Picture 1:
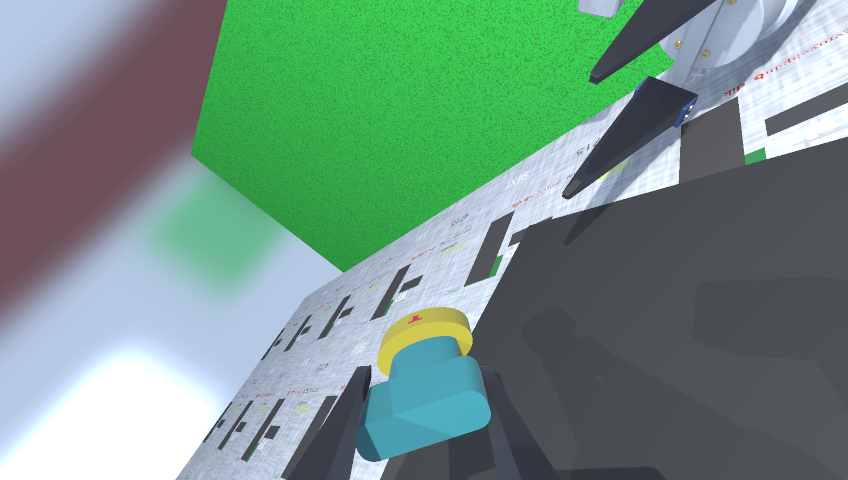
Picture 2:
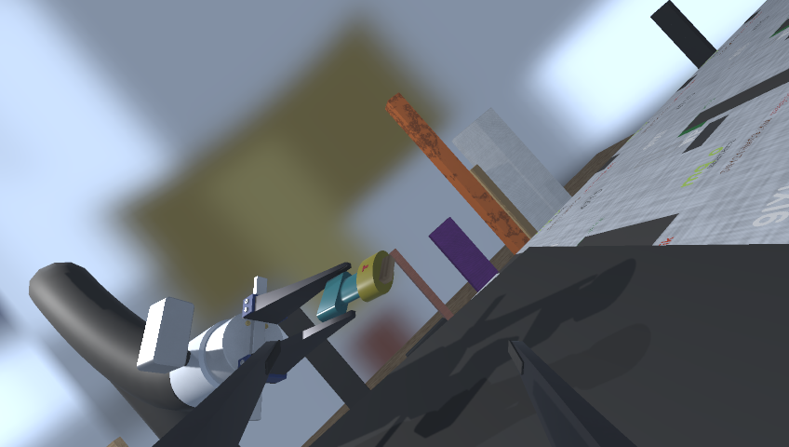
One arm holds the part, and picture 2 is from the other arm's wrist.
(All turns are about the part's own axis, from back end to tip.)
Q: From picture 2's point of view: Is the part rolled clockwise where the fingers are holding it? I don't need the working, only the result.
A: yes

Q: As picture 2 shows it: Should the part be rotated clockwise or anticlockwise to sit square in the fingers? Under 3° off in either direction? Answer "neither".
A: anticlockwise
